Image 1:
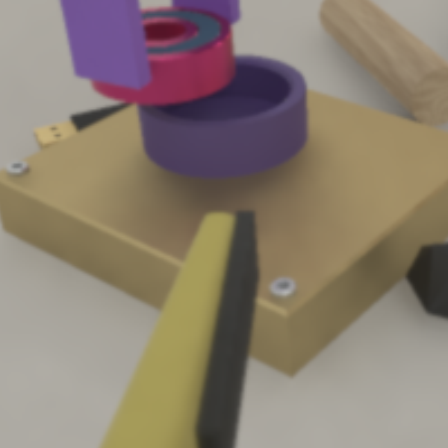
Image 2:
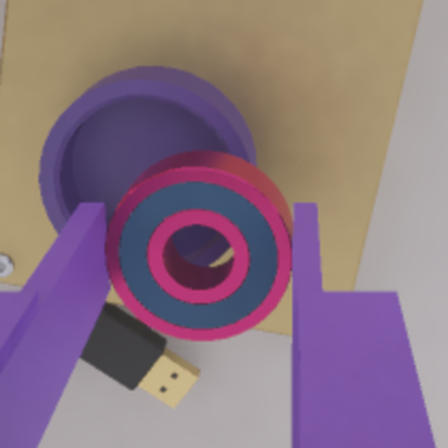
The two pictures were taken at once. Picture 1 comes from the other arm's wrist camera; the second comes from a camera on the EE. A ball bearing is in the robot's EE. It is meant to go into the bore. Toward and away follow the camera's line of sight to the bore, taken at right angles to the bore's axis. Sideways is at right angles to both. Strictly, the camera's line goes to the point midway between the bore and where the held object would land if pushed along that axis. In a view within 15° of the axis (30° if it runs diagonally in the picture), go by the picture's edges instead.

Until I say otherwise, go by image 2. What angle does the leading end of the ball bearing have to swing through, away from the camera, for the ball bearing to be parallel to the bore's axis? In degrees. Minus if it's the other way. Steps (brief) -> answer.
If it were straight, the ball bearing would be seen about 23° from end-on
It's seen about 23° from end-on
Its back end leans 23 - 23 = 0°
Answer: 0
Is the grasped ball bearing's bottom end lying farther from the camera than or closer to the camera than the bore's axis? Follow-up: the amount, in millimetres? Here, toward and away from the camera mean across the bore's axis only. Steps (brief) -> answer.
Image 2: leading end at [205, 235], bore at [145, 184]
Image 1: leading end at [163, 73], bore at [221, 87]
Let g be the gap along the axis, d the offset away from image 2's camera, and s the offset to the right in image 2
s ≈ 15.7 mm
In image 2 it looks 3.6 mm out along the axis: 0.36 g + 0.93 d - 0.1 s = 3.6
In image 1 it looks 4.8 mm out along the axis: 0.91 g + 0.35 d - 0.23 s = 4.8
Solving: g = 8.3 mm, d = 2.3 mm
Answer: Farther, 2.3 mm
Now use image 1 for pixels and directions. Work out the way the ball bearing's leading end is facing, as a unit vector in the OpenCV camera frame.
[0.01, 0.85, 0.53]
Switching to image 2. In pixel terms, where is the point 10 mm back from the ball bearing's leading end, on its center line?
[199, 254]
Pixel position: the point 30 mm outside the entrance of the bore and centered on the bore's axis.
[117, 237]
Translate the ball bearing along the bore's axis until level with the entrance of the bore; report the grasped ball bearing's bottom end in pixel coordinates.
[209, 221]
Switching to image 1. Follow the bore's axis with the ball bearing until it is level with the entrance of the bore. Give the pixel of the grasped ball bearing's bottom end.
[167, 102]
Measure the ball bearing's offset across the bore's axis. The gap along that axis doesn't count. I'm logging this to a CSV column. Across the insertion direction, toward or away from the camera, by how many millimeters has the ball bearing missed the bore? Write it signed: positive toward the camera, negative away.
6.2
